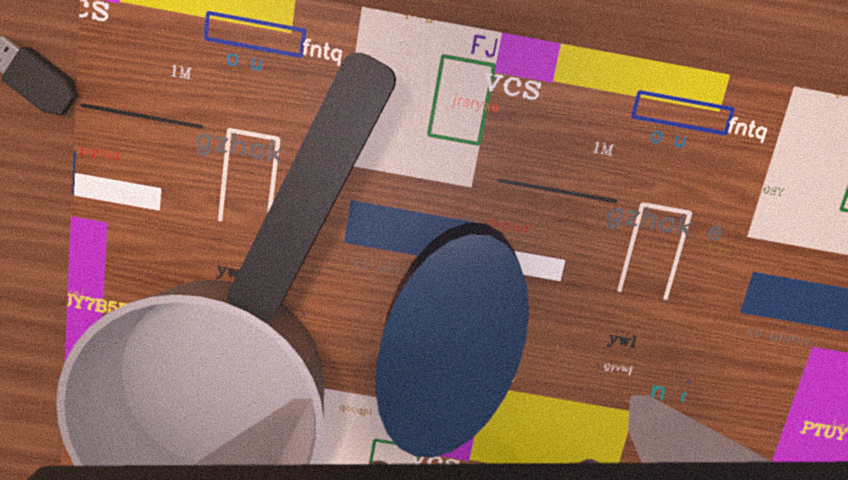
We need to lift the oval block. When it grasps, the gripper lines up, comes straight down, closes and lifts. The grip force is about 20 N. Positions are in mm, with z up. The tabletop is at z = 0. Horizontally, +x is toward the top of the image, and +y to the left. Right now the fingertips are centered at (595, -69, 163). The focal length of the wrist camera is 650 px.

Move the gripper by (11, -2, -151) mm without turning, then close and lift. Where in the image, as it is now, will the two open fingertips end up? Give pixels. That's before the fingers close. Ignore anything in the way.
(377, 227) and (540, 224)

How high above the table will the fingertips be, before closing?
12 mm

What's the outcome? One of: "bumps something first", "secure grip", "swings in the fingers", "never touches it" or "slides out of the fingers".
slides out of the fingers

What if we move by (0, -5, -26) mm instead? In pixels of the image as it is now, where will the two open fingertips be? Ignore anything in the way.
(350, 368) and (621, 365)

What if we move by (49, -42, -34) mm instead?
(484, 187) and (765, 183)

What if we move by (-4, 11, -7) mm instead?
(277, 413) and (576, 411)

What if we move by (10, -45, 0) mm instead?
(504, 380) and (829, 377)

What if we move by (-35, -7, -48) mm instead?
(366, 438) and (599, 436)

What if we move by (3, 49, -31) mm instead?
(162, 349) and (424, 346)
